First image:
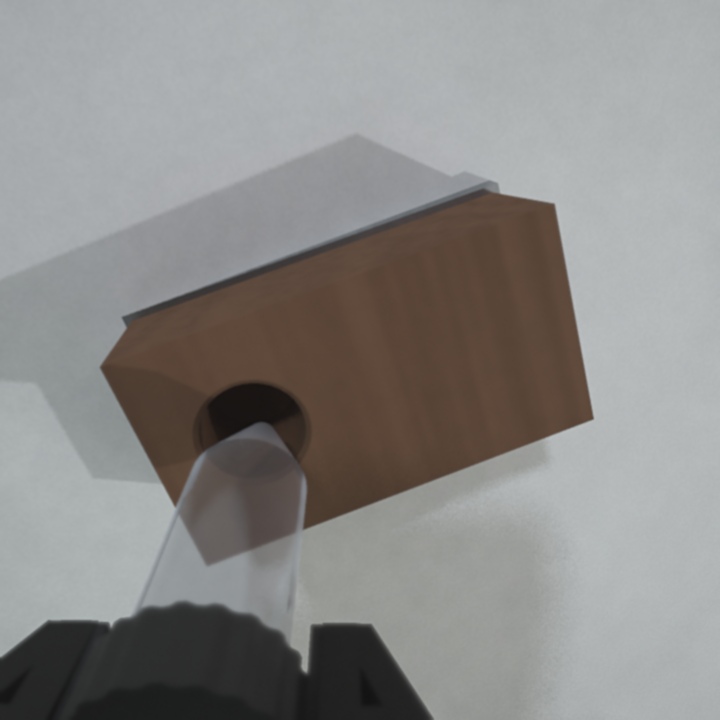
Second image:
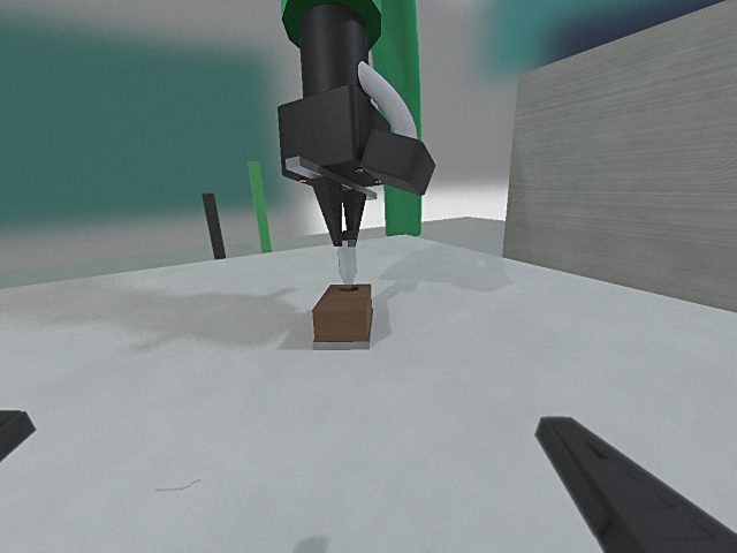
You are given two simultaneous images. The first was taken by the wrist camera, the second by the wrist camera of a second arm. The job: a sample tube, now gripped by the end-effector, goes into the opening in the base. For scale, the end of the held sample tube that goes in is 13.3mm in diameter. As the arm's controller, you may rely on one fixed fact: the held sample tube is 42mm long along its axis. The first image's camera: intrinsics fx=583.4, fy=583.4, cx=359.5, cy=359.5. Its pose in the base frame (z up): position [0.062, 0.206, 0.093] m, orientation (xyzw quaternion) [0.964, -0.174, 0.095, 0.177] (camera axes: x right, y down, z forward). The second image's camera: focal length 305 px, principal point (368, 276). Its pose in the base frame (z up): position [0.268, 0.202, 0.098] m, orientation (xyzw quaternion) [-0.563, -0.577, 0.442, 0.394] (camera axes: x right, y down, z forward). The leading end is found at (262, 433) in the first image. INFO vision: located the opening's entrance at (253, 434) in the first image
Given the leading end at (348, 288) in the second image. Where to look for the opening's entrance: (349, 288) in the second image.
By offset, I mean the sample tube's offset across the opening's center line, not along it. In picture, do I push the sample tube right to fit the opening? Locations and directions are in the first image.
No
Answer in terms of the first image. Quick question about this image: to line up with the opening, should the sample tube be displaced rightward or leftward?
It should be displaced leftward.
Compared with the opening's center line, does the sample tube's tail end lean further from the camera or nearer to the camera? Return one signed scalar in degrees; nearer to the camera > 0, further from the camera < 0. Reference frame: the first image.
-5
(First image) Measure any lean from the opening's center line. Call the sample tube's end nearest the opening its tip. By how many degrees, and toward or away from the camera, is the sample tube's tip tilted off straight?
5 degrees, toward the camera.
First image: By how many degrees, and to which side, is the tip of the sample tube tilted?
9° to the right
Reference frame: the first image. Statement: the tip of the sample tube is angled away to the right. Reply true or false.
true
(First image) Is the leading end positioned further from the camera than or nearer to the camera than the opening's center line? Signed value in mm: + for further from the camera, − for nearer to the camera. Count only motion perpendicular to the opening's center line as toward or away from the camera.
-0.3
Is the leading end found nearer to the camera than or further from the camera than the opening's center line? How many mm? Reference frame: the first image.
0.3 mm nearer
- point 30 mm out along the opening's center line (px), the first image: (253, 594)
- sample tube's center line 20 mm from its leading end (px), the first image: (235, 536)
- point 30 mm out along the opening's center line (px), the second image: (347, 249)
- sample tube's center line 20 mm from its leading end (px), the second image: (347, 261)
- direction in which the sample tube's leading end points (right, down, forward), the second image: [0.05, 1.00, 0.06]
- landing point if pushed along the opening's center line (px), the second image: (348, 289)
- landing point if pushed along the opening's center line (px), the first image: (262, 431)
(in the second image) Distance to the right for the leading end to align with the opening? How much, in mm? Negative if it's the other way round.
+0.3
